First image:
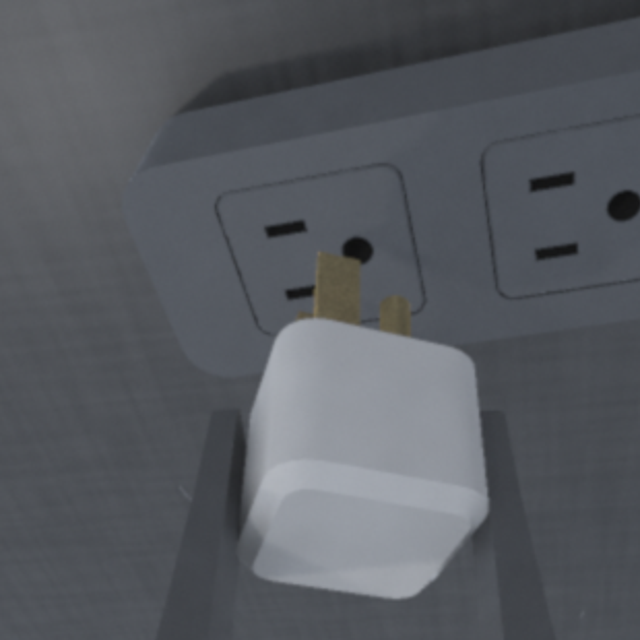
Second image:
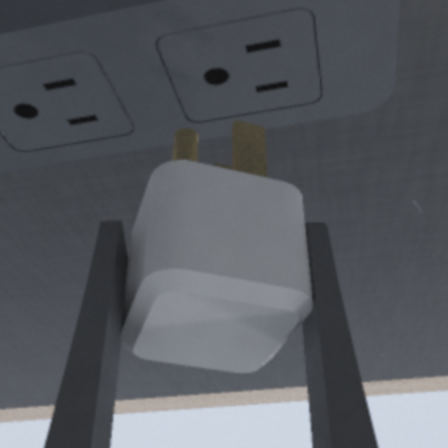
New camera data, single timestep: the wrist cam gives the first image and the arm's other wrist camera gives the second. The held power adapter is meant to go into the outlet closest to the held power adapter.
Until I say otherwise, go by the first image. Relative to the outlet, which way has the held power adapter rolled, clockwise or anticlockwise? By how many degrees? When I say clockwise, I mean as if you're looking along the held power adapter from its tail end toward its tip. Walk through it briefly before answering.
Across its tip, its midline runs from [308, 283] to [408, 307]
Matched to the outlet, that would run from [308, 304] to [410, 287]
So it's rolled about 30° clockwise
So: 30 deg clockwise
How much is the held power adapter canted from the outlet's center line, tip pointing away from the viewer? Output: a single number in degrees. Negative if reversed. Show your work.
Tip at [359, 295]
30 mm back along its center line: [357, 451]
If it were straight, that would be at [347, 424]
The difference has a component of 28.4 px away from the viewer
At about 5.56 px/mm, that's 28.4 / 5.56 = 5.1 mm
Its tail end leans asin(5.1 / 30) = 10° that way, so its tip points toward the viewer
So: -10
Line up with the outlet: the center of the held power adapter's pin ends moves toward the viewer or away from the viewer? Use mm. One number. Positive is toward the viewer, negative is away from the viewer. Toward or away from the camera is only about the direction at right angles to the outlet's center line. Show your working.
The first image: tip at [359, 295], outlet at [324, 256]
The second image: tip at [214, 141], outlet at [243, 71]
Let g be the gap along the axis, d the offset away from the first image's camera, and s the offset to the right in the first image
s ≈ 6.5 mm
In the first image it looks 5.0 mm out along the axis: 0.51 g + 0.86 d - 0.04 s = 5.0
In the second image it looks 13.1 mm out along the axis: 0.75 g - 0.65 d - 0.14 s = 13.1
Solving: g = 15.8 mm, d = -3.3 mm
So: -3.3
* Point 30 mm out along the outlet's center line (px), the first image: [307, 363]
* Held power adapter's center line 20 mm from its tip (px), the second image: [213, 217]
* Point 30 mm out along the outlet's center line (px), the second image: [253, 193]
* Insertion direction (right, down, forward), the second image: [-0.03, -0.89, 0.45]
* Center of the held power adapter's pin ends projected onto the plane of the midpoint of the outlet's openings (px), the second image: [211, 80]
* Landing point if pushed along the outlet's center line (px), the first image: [363, 244]
